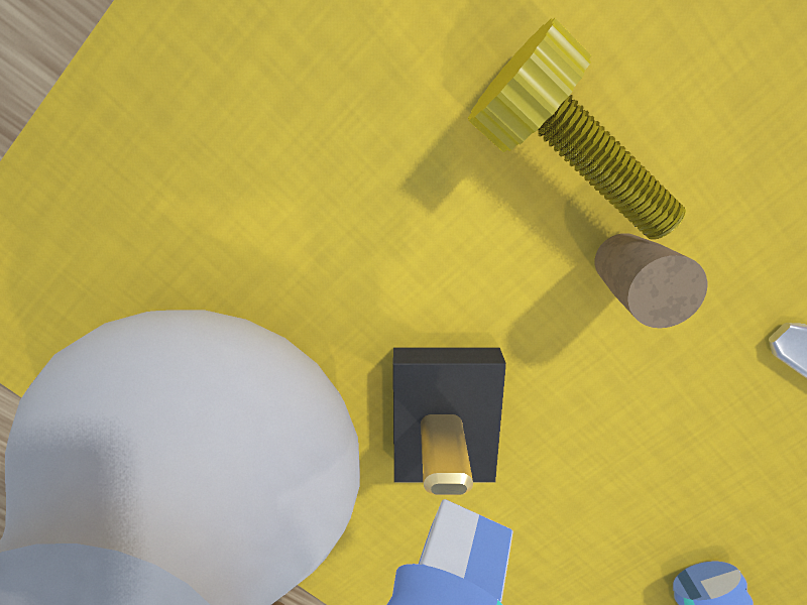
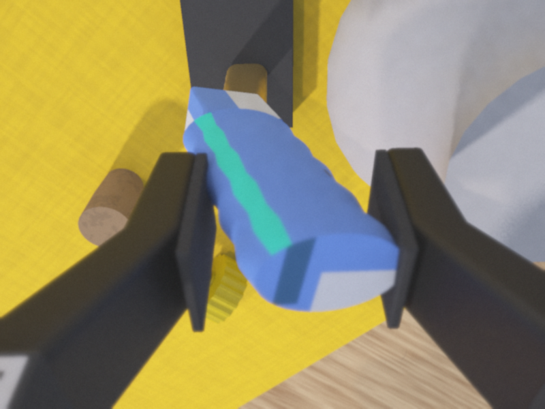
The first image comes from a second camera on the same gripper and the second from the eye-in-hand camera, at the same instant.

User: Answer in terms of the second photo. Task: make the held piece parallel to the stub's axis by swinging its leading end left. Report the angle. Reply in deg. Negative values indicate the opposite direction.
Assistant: -17
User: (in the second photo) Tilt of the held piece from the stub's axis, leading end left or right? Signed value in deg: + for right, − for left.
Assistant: -17
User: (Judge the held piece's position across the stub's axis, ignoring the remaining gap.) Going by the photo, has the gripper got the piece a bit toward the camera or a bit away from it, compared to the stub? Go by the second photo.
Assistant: A bit toward the camera, 2.7 mm.
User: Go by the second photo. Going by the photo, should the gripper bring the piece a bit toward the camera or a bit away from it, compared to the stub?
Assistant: A bit away from the camera, 2.7 mm.
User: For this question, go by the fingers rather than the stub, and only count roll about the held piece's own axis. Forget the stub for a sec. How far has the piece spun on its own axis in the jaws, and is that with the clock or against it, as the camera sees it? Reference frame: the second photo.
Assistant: 14 degrees with the clock
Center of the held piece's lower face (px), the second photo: [222, 113]
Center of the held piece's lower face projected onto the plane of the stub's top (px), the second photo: [224, 99]
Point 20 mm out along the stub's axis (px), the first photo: [458, 567]
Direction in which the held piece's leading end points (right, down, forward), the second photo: [-0.33, -0.50, 0.80]
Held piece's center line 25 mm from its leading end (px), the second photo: [255, 161]
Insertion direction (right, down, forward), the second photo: [-0.01, -0.60, 0.80]
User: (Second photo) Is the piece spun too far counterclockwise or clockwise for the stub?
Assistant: Clockwise
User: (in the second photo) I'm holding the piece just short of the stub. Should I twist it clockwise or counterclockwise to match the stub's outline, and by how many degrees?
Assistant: Counterclockwise, 15 degrees.
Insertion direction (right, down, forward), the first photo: [0.00, -0.38, 0.93]
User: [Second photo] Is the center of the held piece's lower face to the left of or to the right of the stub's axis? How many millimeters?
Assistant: Left, 4.7 mm
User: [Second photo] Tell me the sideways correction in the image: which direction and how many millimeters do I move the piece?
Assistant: Right, 4.7 mm
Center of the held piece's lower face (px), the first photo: [470, 528]
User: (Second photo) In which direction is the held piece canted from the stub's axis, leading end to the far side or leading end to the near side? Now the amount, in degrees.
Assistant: Far side, 8°
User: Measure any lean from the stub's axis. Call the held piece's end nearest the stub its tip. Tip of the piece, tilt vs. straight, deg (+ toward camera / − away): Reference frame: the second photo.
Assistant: -8°
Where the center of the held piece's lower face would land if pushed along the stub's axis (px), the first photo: [466, 501]
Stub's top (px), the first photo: [448, 489]
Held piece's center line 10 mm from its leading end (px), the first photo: [460, 570]
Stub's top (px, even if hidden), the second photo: [242, 112]
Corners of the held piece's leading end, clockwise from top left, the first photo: [443, 497], [514, 529], [497, 559], [430, 527]
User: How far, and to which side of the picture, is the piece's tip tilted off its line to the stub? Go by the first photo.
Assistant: 19° to the right
